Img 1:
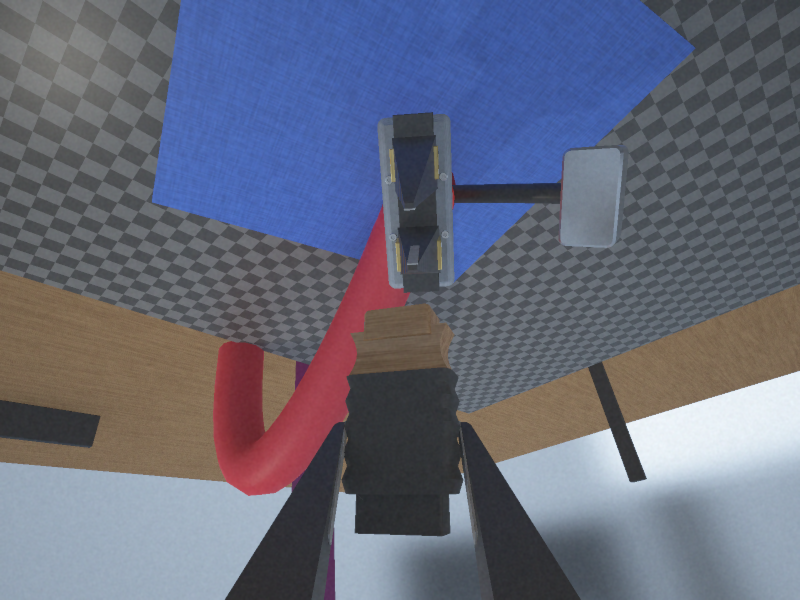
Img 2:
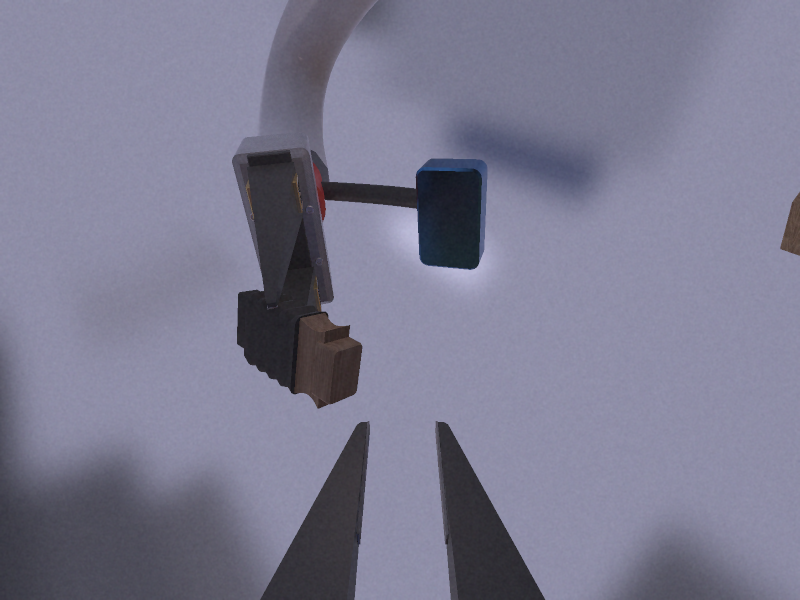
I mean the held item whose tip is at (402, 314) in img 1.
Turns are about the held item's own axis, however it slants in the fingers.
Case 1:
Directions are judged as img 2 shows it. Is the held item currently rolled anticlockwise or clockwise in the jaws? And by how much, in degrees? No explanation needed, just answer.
Clockwise, 18°
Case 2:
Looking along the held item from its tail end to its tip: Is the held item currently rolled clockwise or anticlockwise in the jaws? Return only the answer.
Anticlockwise
